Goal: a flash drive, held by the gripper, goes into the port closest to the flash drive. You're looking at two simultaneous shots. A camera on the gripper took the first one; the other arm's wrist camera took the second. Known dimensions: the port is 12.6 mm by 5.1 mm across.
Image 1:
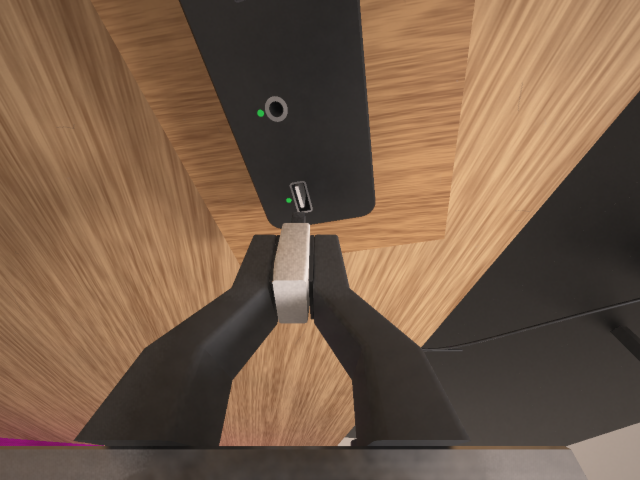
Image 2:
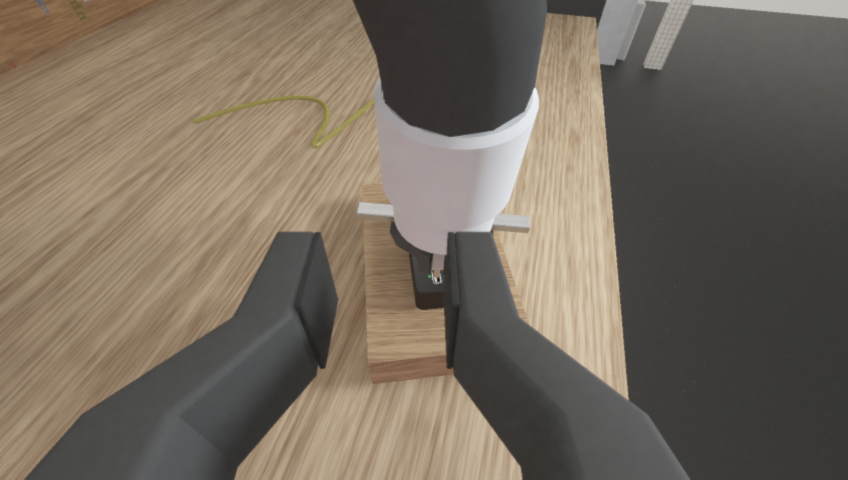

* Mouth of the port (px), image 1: [301, 197]
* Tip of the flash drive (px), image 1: [299, 226]
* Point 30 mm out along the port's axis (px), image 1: [292, 244]
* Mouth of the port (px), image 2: [436, 276]
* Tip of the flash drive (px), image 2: [436, 271]
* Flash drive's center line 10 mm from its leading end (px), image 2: [437, 262]
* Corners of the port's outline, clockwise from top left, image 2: [432, 270], [438, 269], [440, 282], [434, 282]
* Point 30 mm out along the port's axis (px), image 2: [437, 251]
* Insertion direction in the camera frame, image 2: [-0.01, 0.67, 0.74]
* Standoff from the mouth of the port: 12.6 mm
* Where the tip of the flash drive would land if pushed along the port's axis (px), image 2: [436, 281]
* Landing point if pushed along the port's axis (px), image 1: [302, 208]

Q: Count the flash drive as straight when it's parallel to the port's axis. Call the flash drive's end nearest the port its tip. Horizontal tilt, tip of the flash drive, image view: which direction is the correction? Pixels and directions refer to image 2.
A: Right

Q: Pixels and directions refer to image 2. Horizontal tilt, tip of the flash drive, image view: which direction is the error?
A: Left

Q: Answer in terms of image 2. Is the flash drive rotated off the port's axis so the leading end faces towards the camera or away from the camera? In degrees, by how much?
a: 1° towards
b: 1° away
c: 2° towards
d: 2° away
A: c

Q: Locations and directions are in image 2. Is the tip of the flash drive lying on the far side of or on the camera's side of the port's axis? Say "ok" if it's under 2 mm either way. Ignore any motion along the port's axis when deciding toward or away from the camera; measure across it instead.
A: Camera's side

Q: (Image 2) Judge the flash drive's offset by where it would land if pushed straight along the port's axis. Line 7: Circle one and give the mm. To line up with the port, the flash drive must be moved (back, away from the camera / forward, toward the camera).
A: Back, away from the camera, 5.1 mm

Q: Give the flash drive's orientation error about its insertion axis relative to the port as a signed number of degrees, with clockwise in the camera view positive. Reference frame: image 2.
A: 12°

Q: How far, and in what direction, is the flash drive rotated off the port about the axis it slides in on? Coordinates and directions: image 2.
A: 12 degrees clockwise
